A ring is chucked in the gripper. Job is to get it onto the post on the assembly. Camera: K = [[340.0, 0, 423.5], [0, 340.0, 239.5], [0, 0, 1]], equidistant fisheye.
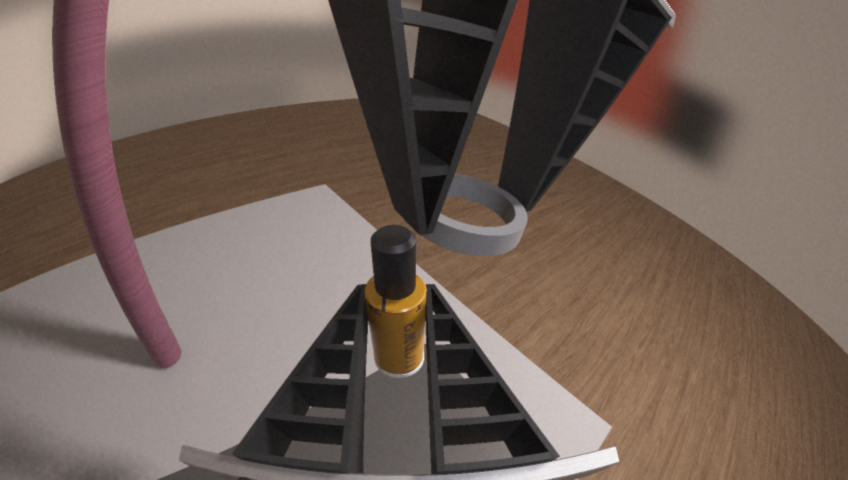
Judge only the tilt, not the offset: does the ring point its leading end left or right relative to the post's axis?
left
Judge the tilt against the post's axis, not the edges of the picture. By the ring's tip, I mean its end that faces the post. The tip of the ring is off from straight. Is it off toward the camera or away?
toward
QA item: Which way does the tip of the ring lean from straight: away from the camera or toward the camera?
The tip leans 2.5° toward the camera.
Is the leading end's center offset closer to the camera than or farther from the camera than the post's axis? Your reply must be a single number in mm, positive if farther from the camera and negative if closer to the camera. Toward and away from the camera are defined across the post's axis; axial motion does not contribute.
-11
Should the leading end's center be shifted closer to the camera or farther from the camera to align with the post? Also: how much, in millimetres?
11 mm farther
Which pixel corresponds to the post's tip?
(393, 234)
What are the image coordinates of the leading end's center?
(463, 219)
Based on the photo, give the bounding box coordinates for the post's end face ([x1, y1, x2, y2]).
[375, 224, 410, 245]
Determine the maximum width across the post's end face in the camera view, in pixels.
36
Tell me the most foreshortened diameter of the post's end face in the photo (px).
21
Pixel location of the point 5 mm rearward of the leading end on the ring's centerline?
(468, 203)
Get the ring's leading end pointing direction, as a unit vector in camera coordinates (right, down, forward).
[-0.19, 0.81, 0.56]
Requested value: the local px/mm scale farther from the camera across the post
1.8
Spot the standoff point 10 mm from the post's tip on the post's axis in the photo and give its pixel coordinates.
(392, 208)
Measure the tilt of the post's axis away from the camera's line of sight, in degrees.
53.7
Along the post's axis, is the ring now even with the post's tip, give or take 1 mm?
no
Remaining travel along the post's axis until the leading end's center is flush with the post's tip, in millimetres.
14 mm
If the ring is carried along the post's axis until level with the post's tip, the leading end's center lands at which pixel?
(459, 258)
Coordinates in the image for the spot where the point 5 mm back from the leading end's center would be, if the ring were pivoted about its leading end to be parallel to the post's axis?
(465, 204)
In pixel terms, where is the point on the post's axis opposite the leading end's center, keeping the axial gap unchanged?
(391, 197)
